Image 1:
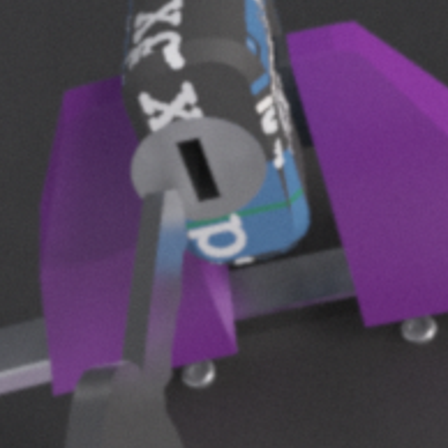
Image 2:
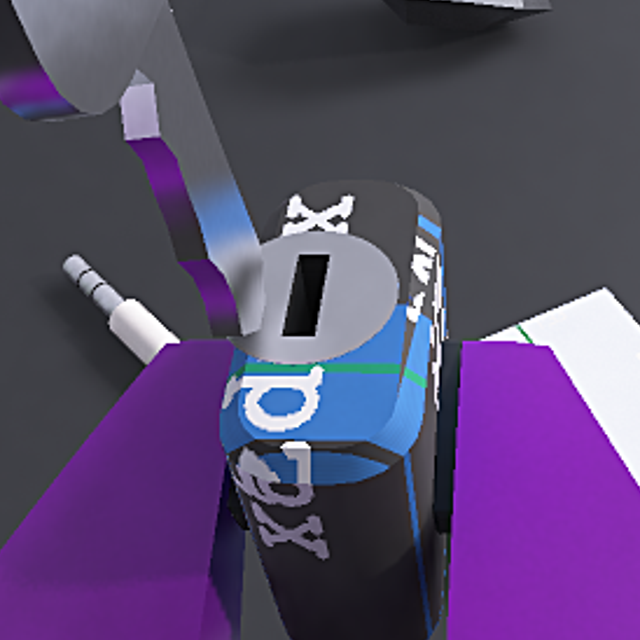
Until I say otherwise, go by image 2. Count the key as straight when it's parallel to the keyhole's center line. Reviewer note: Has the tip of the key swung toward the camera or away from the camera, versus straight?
The tip has swung 2° away from the camera.
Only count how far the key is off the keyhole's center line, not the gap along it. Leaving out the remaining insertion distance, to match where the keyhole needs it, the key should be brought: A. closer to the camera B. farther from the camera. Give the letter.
B
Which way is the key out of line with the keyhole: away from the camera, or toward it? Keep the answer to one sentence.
It is out of line toward the camera.
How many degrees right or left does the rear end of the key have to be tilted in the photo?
7° right.
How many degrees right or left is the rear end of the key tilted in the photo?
7° left.
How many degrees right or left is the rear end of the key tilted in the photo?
7° left.
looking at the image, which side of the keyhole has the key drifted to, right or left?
left
